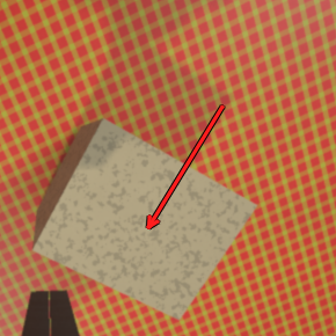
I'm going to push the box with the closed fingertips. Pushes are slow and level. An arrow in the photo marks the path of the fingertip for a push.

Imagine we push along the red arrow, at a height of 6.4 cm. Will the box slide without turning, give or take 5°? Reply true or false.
false
